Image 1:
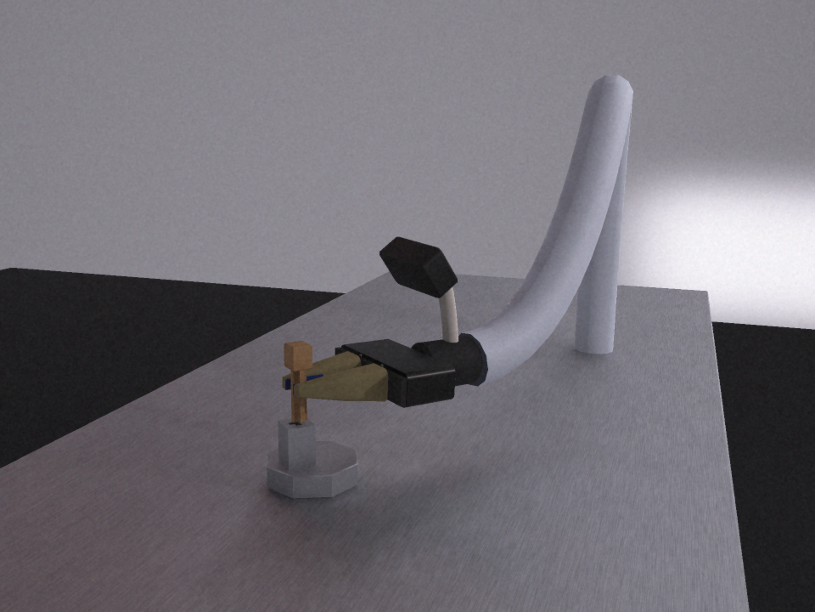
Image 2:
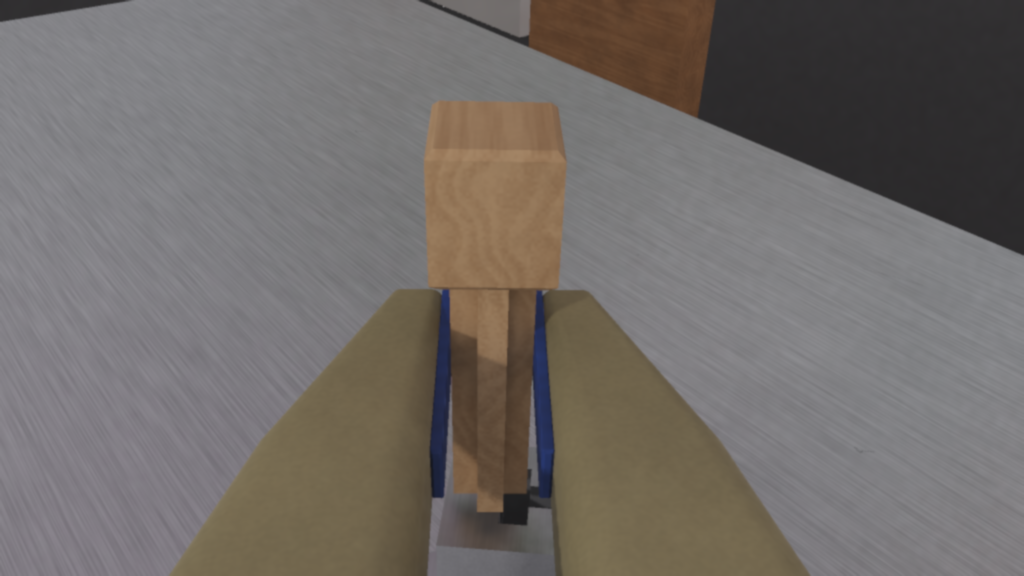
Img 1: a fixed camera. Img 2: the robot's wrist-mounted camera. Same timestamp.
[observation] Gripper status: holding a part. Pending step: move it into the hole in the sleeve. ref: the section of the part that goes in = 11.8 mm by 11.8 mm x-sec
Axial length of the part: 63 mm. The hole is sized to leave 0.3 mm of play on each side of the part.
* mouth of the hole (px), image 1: (296, 422)
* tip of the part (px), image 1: (299, 420)
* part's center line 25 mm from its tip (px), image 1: (298, 390)
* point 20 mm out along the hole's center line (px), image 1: (296, 398)
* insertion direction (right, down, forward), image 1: [-0.01, 0.98, 0.22]
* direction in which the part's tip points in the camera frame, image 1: [-0.01, 0.98, 0.22]
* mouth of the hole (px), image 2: (515, 495)
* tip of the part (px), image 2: (490, 484)
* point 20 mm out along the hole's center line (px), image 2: (519, 404)
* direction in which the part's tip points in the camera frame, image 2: [-0.03, 0.82, 0.57]
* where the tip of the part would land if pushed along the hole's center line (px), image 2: (489, 497)
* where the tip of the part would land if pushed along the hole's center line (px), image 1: (299, 424)
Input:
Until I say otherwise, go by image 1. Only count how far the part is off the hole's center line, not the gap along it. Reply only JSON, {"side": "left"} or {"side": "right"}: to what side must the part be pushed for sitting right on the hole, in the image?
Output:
{"side": "left"}
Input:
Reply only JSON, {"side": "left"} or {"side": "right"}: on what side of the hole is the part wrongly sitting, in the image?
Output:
{"side": "right"}
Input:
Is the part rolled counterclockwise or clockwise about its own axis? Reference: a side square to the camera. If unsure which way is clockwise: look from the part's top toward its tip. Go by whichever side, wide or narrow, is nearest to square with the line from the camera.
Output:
counterclockwise
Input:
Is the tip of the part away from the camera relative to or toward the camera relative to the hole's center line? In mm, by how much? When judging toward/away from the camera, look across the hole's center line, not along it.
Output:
toward, 3.6 mm
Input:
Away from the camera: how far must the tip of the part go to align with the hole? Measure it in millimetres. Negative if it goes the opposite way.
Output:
+3.6
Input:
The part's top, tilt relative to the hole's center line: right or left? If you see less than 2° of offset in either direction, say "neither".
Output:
neither
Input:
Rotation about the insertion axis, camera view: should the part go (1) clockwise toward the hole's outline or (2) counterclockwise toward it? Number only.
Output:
1
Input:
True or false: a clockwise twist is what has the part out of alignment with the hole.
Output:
False
